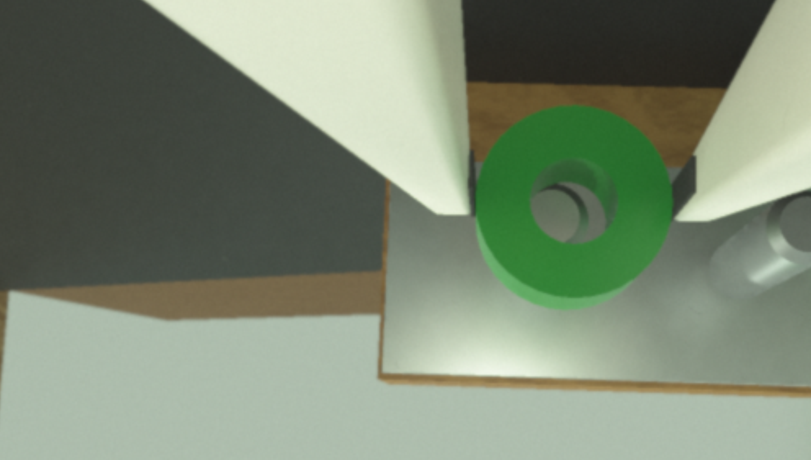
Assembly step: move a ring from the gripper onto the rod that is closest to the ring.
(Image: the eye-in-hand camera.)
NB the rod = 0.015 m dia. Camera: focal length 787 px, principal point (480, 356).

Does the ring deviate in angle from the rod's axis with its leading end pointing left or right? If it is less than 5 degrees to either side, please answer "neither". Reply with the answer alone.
neither
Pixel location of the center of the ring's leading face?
(565, 221)
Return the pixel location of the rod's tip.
(551, 217)
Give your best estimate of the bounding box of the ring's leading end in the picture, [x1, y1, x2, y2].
[476, 134, 654, 309]
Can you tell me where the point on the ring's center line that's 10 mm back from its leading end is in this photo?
(571, 206)
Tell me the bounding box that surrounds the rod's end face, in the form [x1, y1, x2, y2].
[523, 189, 579, 244]
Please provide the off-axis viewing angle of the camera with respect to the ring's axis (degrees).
16
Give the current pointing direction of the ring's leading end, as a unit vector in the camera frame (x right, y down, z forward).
[0.00, 0.09, 1.00]
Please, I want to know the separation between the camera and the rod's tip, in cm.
15.7 cm
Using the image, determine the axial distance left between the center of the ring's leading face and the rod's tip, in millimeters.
0.5
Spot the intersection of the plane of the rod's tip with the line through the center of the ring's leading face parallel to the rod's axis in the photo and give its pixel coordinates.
(565, 221)
